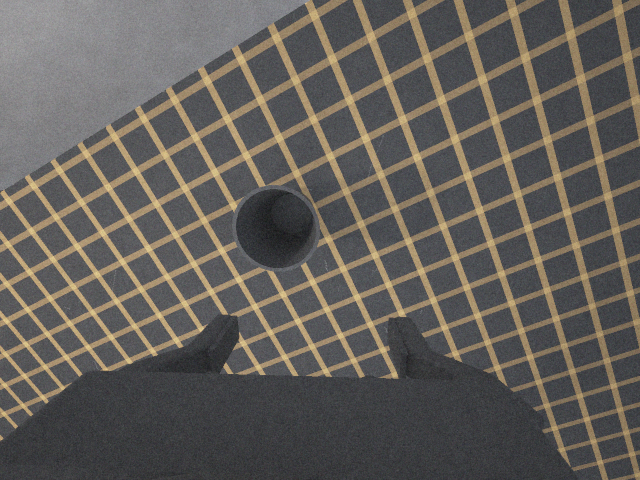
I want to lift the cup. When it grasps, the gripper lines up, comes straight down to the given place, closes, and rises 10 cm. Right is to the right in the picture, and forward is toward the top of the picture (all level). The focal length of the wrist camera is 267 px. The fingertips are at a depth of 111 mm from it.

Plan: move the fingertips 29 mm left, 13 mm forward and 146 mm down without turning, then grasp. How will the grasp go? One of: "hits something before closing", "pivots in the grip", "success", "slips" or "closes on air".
success

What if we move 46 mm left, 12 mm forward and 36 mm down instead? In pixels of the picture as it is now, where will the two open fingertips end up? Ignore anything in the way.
(177, 266) and (289, 266)

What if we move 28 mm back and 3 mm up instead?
(241, 385) and (384, 389)
